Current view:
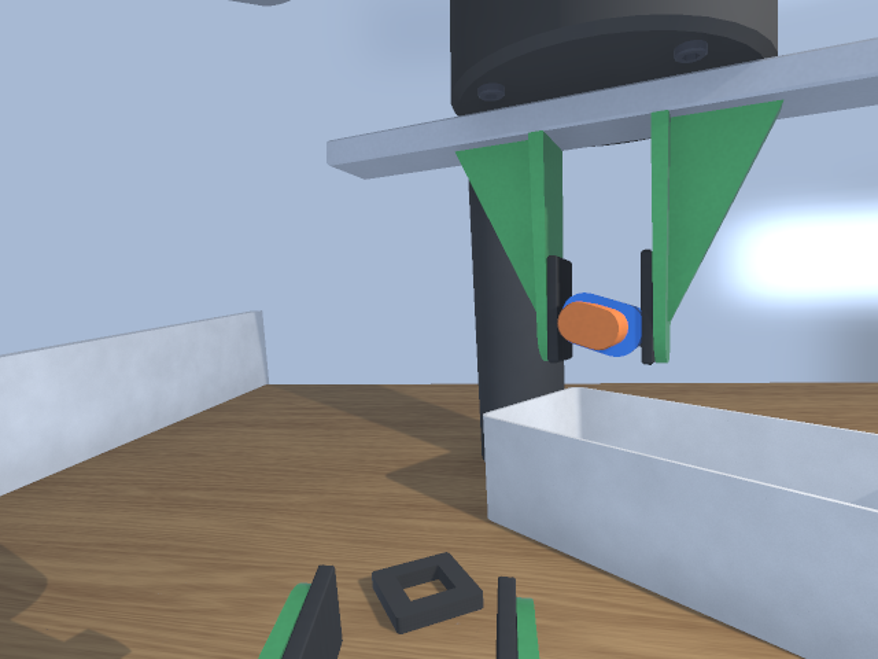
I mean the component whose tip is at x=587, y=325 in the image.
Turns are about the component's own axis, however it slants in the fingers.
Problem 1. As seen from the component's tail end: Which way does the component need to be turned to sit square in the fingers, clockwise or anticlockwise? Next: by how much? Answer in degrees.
18° clockwise
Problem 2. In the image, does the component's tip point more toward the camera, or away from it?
Toward
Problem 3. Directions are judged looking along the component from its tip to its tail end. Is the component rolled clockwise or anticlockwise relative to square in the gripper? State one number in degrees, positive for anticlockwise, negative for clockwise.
-18
